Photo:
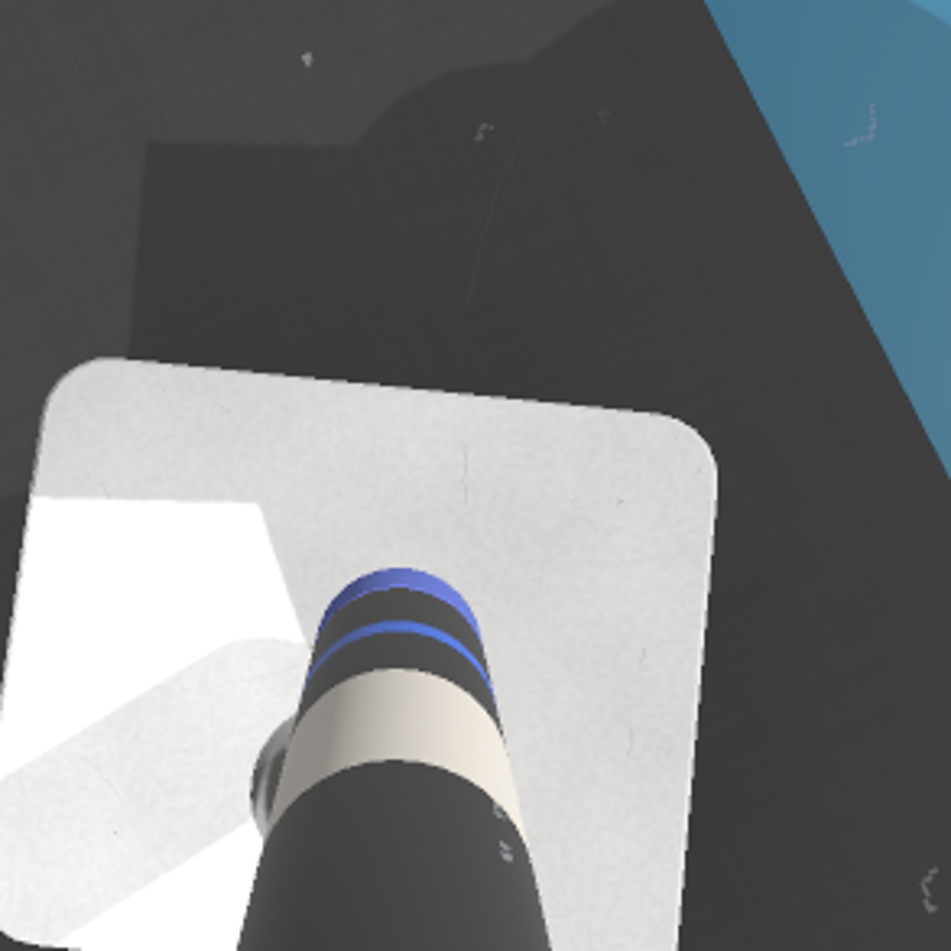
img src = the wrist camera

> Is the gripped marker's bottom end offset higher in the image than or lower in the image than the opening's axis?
Higher
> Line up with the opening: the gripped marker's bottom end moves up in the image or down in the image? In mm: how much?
Down, 13.6 mm
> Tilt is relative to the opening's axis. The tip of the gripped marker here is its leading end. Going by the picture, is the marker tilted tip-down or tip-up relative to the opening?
tip-up
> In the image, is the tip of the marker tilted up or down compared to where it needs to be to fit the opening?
up
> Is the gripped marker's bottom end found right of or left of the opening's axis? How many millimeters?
Right, 5.9 mm
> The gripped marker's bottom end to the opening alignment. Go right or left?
Left
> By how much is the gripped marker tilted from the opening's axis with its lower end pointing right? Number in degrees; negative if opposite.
-1
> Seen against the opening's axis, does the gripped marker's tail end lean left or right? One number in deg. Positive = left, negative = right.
-1
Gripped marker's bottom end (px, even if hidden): (398, 648)
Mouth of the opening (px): (343, 792)
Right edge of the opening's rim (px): (437, 792)
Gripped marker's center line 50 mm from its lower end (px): (396, 772)
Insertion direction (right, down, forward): [0.02, 0.16, 0.99]
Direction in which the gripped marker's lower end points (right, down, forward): [0.00, -0.16, 0.99]
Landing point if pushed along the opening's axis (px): (400, 661)
